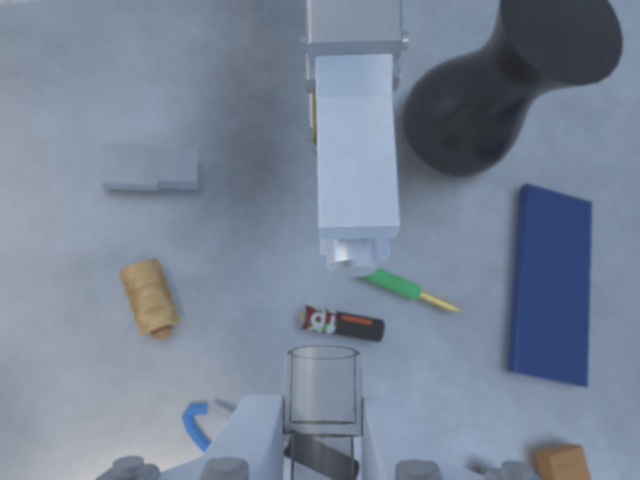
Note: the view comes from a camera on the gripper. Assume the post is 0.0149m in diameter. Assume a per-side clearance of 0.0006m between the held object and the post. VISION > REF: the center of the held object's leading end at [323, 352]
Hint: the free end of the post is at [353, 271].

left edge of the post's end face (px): [332, 272]
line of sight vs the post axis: 76°
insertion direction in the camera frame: [-0.02, -0.95, 0.31]
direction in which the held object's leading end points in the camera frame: [0.01, -0.92, 0.39]
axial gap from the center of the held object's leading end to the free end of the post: 23 mm
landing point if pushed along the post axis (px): [321, 266]

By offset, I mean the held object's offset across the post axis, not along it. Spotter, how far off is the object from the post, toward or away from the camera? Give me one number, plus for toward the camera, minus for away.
+7 mm

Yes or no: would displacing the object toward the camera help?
No

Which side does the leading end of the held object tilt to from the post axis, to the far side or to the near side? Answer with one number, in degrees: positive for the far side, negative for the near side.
5

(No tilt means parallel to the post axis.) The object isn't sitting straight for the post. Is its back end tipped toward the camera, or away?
Toward

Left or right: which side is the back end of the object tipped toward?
Left

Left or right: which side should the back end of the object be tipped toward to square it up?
Right
